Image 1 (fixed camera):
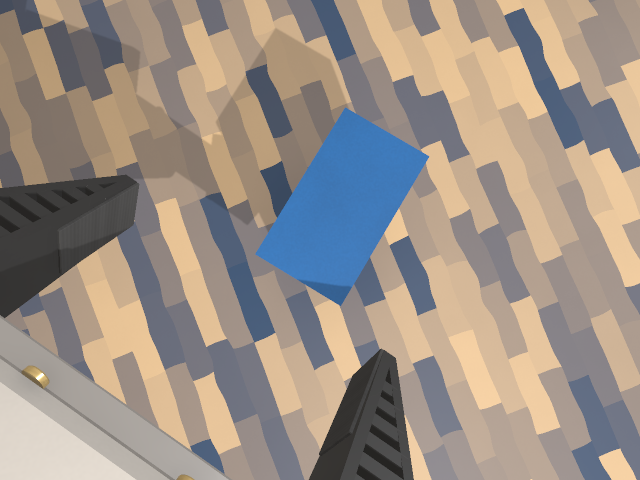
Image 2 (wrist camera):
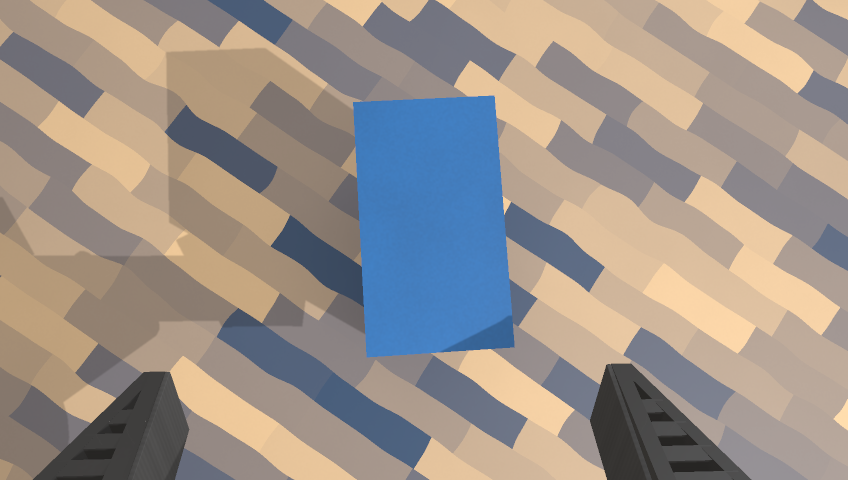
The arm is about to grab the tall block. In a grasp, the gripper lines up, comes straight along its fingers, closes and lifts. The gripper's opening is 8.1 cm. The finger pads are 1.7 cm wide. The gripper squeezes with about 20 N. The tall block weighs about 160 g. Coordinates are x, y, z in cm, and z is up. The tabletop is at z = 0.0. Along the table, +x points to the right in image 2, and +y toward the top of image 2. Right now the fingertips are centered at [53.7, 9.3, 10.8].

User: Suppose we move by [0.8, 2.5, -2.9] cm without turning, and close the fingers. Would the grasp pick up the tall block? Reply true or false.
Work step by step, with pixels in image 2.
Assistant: Open fingertips: [260, 281] and [590, 277]
Their height above the table: 7.8 cm
Way in: clear.
The fingers overlap it by 2.3 cm from their tips.
Width at the pads: 3.2 cm
Once gripped, the pads press on it head-on.
Weight: about 160 g
Center of mass: [423, 246]
The pads can hold that.
Answer: true

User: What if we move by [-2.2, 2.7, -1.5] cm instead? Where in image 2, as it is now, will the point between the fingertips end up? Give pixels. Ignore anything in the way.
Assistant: [292, 262]

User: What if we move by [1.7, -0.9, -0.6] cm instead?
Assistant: [478, 437]

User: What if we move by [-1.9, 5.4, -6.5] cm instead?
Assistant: [330, 190]

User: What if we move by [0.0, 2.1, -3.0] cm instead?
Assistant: [393, 293]

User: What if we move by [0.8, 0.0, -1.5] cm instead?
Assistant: [431, 388]

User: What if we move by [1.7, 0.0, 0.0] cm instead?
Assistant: [479, 396]
